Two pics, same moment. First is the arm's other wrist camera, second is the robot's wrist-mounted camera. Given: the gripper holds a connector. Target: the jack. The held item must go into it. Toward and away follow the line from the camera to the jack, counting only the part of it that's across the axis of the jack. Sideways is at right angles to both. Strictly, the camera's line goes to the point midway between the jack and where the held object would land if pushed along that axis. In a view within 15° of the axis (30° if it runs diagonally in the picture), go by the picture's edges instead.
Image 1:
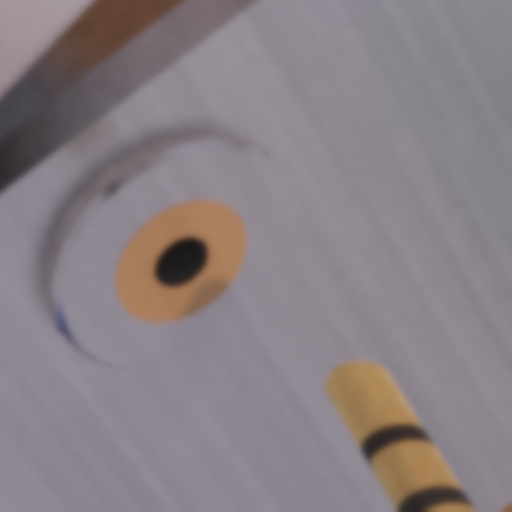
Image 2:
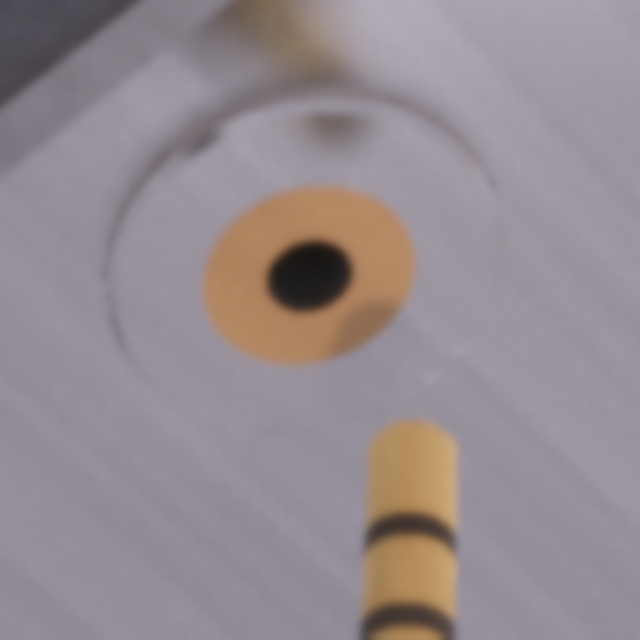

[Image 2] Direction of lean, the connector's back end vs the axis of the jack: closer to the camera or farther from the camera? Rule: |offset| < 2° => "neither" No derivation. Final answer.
farther

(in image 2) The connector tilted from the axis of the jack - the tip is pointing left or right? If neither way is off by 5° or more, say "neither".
right
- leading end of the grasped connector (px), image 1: [351, 373]
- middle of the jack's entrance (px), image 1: [181, 261]
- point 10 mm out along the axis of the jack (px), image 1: [302, 378]
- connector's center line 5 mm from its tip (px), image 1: [402, 456]
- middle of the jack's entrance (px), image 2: [309, 275]
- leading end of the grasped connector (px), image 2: [412, 438]
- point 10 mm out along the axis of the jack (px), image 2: [341, 446]
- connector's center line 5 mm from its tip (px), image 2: [409, 558]
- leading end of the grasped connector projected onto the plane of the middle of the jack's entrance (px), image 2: [372, 261]
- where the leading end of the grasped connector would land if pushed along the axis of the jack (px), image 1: [220, 252]

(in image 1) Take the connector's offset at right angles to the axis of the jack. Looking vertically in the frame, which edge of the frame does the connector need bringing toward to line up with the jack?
The bottom edge

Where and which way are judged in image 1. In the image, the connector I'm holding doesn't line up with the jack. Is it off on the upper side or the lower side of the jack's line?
upper
